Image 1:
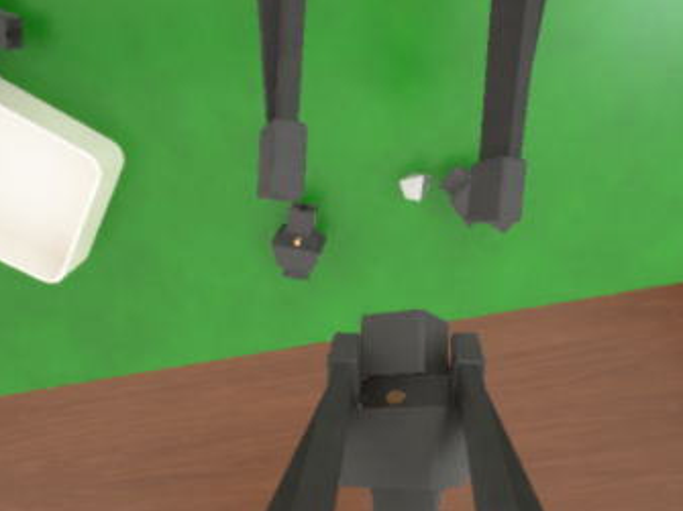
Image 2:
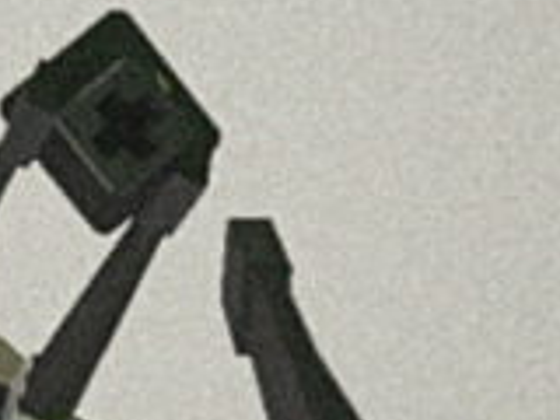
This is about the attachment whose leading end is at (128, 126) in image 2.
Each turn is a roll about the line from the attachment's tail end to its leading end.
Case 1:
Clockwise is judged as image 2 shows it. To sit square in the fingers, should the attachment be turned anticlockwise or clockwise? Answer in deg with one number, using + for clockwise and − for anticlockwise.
-26
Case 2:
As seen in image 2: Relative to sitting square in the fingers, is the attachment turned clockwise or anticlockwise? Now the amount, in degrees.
Clockwise, 26°
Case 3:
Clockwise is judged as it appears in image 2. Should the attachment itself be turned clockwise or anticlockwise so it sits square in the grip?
Anticlockwise
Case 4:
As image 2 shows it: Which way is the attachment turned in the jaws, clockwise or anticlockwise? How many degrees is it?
Clockwise, 26°
